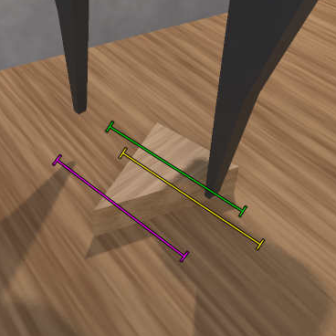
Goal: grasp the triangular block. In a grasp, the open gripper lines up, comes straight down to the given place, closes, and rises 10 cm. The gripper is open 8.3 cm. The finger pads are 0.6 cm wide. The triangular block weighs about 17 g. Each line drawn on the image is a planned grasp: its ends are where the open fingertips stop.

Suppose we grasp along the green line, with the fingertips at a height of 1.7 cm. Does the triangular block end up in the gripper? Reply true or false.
false
